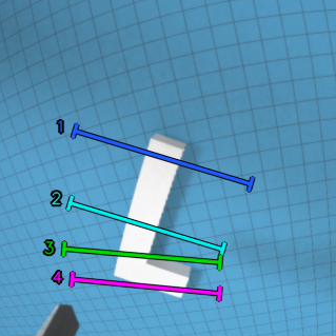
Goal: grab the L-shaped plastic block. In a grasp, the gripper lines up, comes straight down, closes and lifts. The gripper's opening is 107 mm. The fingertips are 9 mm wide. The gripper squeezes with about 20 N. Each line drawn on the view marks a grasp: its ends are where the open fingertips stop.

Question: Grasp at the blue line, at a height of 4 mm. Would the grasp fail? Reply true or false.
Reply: false
